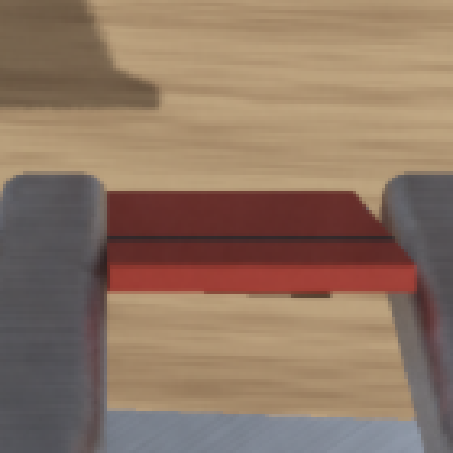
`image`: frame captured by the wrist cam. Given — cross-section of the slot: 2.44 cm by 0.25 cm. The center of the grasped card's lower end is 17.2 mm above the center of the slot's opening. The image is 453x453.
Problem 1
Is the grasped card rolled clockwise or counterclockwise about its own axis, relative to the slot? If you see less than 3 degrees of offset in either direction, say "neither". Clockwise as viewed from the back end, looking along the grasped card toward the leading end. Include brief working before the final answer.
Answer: Across its leading end, its midline runs from (106,202) to (354,202)
Matched to the slot, that would run from (106,197) to (354,206)
So it's rolled about 2° counterclockwise
Final answer: neither
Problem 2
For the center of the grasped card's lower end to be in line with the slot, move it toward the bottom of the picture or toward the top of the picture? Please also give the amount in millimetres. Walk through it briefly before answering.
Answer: Leading end at (230,202), slot at (216,281)
Gap along the axis ≈ 17.2 mm
Pushed straight in, it lands at (218,172)
Its miss has a component of 108.9 px toward the top of the picture
Scale that way ≈ 9.67 px/mm
Offset = 108.9 / 9.67 = 11.3 mm
Final answer: 11.3 mm down
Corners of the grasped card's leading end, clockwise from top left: (106,191), (354,191), (354,213), (106,213)
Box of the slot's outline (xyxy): [101, 265, 331, 298]
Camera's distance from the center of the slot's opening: 18.5 cm
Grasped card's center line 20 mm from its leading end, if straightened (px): (248,246)
